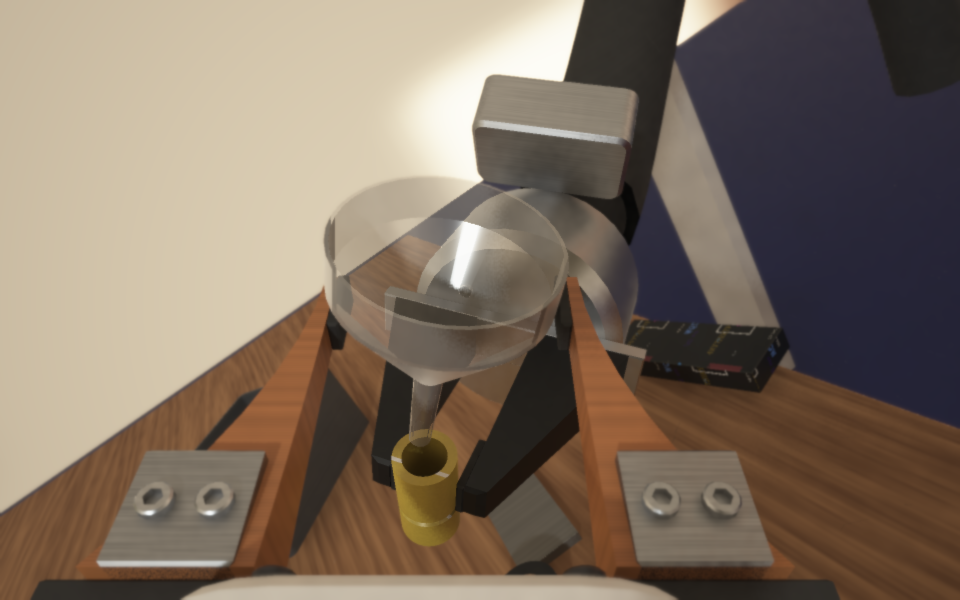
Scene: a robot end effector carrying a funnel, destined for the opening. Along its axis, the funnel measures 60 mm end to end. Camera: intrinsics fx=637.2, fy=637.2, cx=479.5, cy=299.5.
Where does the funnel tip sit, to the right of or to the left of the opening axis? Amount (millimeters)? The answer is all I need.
left, 1 mm

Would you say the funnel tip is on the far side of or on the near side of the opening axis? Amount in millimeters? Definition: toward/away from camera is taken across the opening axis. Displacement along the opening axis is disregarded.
far side, 2 mm

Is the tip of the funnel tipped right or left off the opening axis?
left

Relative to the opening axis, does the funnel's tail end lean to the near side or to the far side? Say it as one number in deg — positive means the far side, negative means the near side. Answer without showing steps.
-1
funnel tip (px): (419, 437)
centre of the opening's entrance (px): (424, 456)
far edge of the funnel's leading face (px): (418, 428)
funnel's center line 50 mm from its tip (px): (442, 284)
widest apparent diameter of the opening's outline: 47 px
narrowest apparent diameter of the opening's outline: 39 px
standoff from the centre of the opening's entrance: 5 mm
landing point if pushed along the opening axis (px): (421, 448)
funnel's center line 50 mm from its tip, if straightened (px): (403, 281)
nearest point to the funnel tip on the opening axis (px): (423, 445)
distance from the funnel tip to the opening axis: 3 mm
